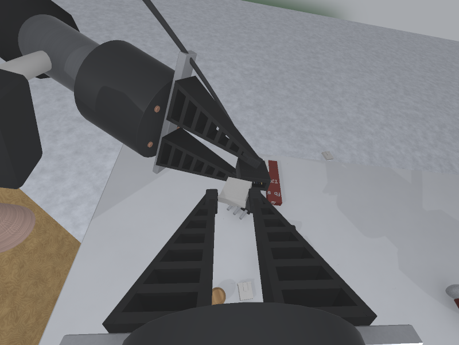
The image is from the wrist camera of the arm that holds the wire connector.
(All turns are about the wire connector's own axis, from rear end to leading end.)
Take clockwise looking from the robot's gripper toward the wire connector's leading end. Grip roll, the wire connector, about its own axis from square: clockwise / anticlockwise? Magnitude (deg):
2° anticlockwise
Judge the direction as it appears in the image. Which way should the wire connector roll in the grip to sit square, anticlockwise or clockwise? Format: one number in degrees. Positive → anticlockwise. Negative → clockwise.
-2
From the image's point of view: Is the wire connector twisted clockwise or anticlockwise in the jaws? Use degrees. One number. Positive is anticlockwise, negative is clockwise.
+2
